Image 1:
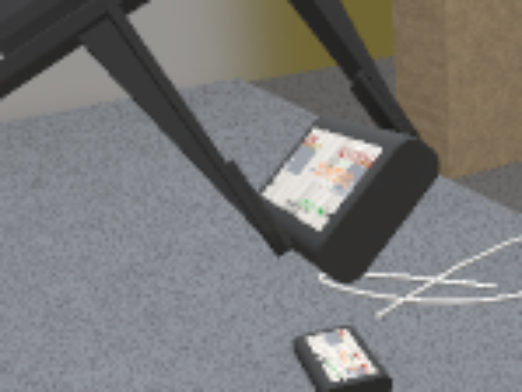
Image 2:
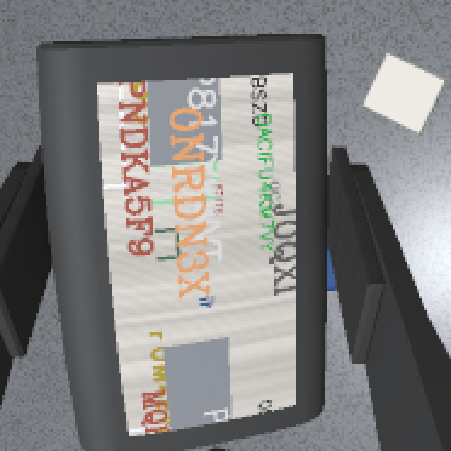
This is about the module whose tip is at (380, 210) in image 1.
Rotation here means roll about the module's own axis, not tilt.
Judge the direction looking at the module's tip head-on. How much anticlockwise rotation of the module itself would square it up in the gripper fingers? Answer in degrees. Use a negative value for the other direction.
-17
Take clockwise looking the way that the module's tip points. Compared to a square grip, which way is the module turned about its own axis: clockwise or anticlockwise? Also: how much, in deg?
Clockwise, 17 degrees
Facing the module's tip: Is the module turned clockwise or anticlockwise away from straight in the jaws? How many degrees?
Anticlockwise, 17 degrees
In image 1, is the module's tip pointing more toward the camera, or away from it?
Toward
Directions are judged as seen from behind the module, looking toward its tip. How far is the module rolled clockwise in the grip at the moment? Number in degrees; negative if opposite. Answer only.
17
